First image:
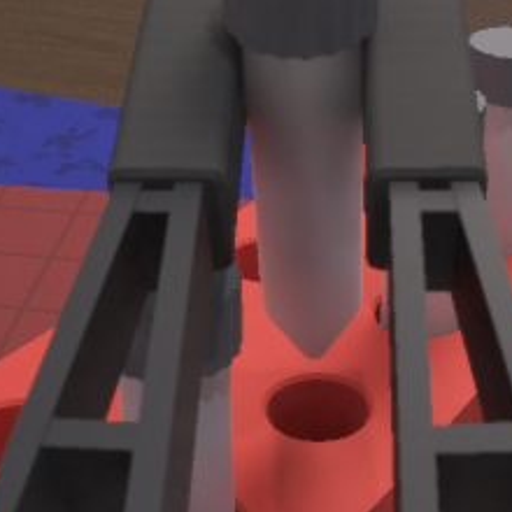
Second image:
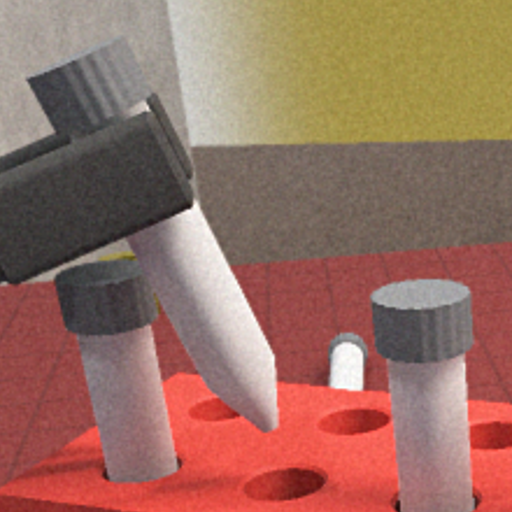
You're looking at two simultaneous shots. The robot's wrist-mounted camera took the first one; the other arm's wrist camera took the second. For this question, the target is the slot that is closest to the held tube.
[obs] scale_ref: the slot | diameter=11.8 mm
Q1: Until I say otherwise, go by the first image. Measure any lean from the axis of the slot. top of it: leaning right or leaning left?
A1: left
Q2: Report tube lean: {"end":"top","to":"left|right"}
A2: {"end":"top","to":"left"}
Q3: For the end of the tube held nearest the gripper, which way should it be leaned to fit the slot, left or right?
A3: right
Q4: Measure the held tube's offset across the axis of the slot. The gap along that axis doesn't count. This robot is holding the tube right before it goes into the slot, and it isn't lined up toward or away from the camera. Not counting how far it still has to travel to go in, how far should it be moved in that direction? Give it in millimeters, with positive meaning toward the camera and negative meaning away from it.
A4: -0.8 mm
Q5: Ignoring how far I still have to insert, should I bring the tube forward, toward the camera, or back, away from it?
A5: I should bring it back.
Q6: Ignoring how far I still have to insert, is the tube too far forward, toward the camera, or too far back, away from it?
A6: It's too far forward.
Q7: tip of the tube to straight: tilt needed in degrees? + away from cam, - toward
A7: -18°
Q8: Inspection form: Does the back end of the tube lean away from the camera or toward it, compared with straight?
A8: The back end leans 18° toward the camera.
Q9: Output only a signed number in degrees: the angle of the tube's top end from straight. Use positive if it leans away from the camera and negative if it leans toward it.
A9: -18
